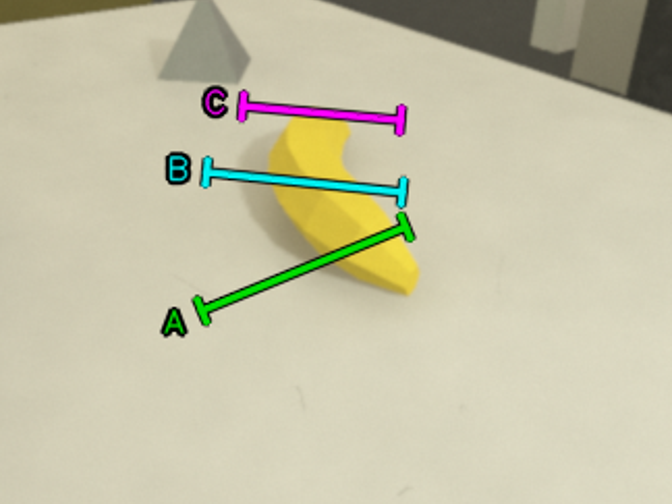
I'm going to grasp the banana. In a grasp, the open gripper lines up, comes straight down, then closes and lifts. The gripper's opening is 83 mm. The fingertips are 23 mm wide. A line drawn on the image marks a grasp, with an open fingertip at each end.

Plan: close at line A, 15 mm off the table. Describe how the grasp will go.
It slips out of the fingers as they lift.
